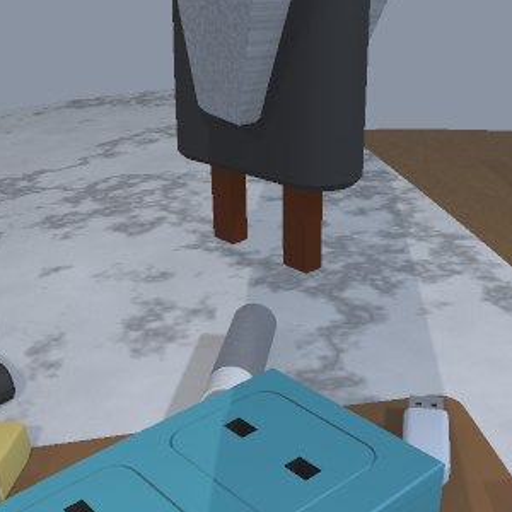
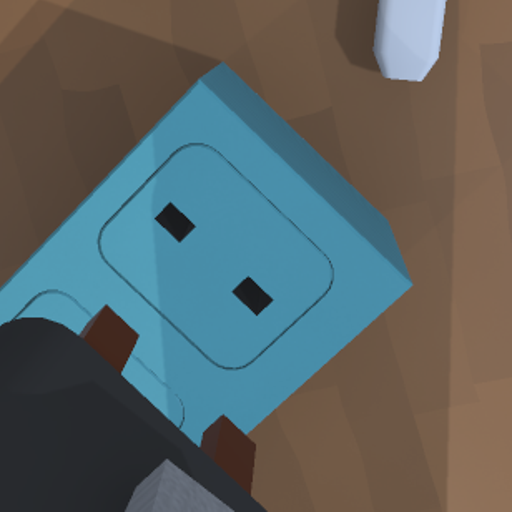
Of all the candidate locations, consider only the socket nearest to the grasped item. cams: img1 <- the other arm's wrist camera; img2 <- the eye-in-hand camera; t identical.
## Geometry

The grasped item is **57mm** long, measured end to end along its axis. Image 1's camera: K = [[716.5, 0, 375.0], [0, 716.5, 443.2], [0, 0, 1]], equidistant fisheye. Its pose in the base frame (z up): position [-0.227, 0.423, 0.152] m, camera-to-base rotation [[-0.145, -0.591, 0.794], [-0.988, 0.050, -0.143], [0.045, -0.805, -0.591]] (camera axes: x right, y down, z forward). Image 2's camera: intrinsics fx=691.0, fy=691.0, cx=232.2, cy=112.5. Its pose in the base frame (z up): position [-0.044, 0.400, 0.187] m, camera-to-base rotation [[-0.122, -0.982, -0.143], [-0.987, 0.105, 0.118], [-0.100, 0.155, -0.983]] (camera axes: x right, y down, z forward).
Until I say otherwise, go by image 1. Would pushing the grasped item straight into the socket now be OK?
Yes. It's lined up and straight, so push it straight in.
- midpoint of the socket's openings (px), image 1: (270, 447)
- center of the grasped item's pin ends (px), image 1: (264, 252)
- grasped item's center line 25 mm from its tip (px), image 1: (262, 129)
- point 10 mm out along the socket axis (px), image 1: (268, 411)
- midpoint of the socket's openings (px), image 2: (213, 259)
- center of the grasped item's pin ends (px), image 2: (172, 382)
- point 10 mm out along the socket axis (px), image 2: (207, 278)
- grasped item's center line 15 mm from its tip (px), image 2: (148, 451)
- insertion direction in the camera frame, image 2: [0.10, -0.16, 0.98]
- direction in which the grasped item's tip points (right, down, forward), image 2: [0.10, -0.16, 0.98]
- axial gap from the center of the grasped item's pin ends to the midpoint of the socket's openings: 47 mm
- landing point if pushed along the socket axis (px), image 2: (215, 257)
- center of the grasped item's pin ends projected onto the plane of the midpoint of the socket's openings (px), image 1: (271, 446)
